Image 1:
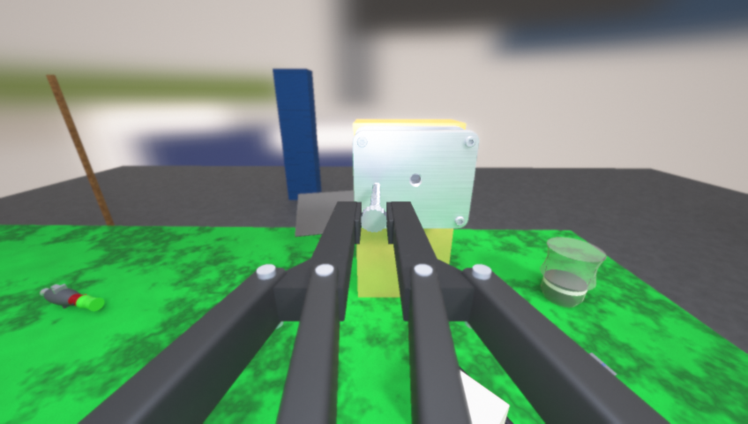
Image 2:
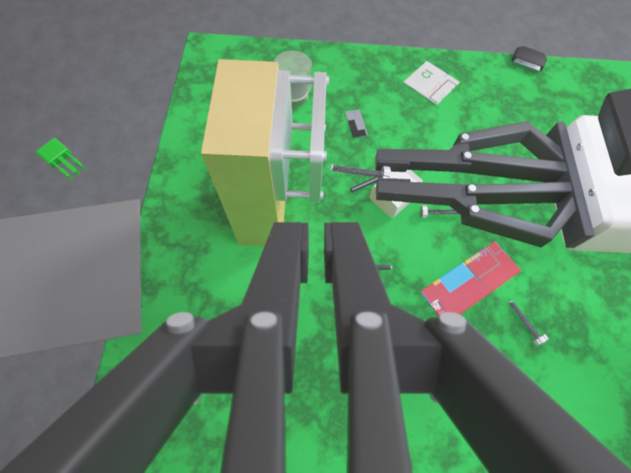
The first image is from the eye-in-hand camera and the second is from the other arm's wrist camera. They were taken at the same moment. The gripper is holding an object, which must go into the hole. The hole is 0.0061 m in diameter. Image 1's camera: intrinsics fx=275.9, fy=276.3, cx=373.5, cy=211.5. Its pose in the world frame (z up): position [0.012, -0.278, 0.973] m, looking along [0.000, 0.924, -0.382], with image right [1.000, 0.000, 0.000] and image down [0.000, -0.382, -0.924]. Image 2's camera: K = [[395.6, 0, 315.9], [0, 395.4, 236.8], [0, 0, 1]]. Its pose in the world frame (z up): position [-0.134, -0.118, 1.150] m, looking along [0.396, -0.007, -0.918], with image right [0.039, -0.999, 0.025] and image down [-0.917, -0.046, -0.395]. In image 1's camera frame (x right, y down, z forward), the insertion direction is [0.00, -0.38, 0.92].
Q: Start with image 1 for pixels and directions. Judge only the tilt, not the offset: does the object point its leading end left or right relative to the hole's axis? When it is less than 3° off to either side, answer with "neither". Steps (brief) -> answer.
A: Leading end at (376, 186)
30 mm back along its center line: (374, 211)
If it were straight, that would be at (377, 205)
The difference has a component of 4.3 px left
At about 2.12 px/mm, that's 4.3 / 2.12 = 2.0 mm
Its rear end leans asin(2.0 / 30) = 4° that way, so its leading end points right
Answer: right
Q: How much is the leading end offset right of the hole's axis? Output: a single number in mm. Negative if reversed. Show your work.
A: Leading end at (376, 186), hole at (415, 179)
Gap along the axis ≈ 6.3 mm
Pushed straight in, it lands at (376, 183)
Its miss has a component of 39.0 px left
Scale that way ≈ 1.71 px/mm
Offset = 39.0 / 1.71 = 22.8 mm
Answer: -22.8
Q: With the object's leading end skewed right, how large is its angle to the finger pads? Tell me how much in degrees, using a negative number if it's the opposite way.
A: 2
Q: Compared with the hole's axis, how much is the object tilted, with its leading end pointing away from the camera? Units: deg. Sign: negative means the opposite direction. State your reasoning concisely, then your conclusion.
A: If it were straight, the object would be seen about 17° from end-on
It's seen about 23° from end-on
Its rear end leans 23 - 17 = 6° farther from the camera, so its leading end points closer to the camera
Answer: -6
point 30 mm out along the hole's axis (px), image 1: (424, 196)
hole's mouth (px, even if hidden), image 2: (323, 136)
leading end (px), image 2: (331, 167)
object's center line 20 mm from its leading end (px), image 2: (360, 171)
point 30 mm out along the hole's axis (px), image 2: (366, 139)
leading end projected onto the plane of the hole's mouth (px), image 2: (322, 167)
